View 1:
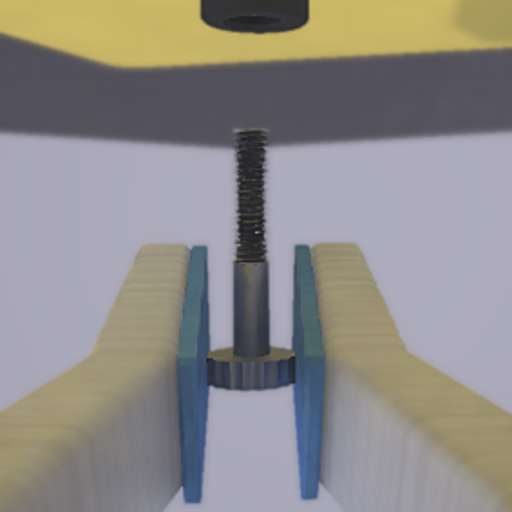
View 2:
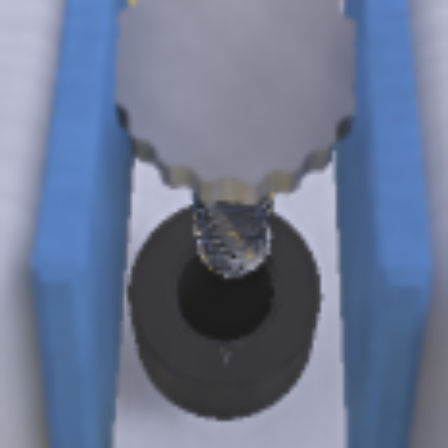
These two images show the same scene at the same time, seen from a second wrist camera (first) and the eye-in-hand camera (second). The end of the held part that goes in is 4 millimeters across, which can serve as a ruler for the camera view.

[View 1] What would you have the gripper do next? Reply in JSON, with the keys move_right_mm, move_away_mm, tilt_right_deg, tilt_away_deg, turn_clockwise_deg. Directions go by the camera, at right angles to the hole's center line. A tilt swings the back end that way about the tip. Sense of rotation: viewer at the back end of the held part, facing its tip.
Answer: {"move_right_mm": 0.4, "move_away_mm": -0.1, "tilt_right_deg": 0, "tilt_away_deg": 0, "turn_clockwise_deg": 0}
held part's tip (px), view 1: (250, 129)
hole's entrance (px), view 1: (254, 23)
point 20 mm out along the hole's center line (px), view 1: (254, 218)
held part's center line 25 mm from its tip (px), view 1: (251, 371)
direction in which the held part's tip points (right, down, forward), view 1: [0.00, -1.00, -0.01]
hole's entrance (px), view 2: (224, 290)
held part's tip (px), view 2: (233, 239)
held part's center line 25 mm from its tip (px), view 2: (235, 69)
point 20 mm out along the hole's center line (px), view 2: (225, 191)
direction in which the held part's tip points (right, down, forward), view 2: [-0.02, 0.40, 0.92]
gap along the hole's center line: 10.9 mm
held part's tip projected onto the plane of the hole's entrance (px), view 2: (232, 289)
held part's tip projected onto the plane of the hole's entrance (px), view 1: (251, 23)
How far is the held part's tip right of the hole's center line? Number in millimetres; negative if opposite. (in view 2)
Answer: 0.4
